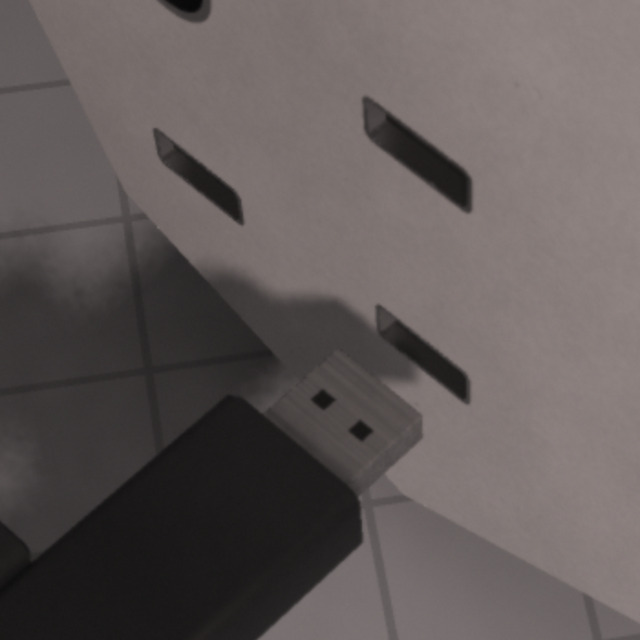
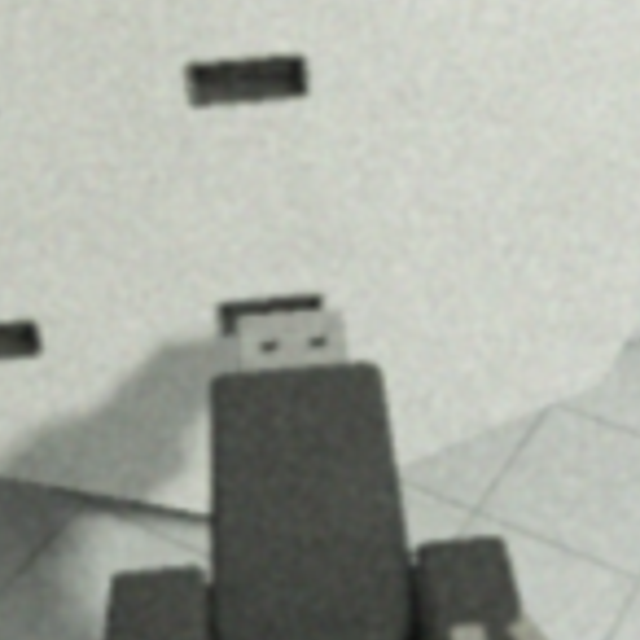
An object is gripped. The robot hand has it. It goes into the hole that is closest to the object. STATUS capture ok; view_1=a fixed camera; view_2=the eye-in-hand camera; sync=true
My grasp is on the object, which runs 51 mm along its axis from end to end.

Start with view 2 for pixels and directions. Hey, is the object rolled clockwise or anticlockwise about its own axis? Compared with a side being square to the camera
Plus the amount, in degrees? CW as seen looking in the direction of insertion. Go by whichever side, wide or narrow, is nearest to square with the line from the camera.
0.0 degrees
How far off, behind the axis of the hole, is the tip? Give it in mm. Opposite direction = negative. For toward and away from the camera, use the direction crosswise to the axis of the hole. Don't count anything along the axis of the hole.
-5.4
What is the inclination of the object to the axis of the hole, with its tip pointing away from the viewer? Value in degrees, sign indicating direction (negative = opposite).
0.0
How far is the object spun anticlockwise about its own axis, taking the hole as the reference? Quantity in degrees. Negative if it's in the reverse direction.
-0.6
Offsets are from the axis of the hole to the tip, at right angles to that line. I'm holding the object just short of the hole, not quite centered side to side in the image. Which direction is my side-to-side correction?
Leftward.
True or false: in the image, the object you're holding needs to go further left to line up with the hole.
True
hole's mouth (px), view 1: [423, 354]
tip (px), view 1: [381, 392]
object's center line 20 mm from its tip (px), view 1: [241, 516]
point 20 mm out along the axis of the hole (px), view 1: [289, 472]
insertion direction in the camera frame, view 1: [0.66, -0.66, 0.36]
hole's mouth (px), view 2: [270, 315]
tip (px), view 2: [292, 326]
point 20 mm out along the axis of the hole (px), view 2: [277, 433]
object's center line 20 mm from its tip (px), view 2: [301, 453]
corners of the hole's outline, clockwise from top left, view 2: [215, 303], [321, 293], [323, 326], [219, 336]
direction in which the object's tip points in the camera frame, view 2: [-0.10, -0.51, 0.86]
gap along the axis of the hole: 8.8 mm
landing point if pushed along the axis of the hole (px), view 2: [288, 278]
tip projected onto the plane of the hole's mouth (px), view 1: [440, 340]
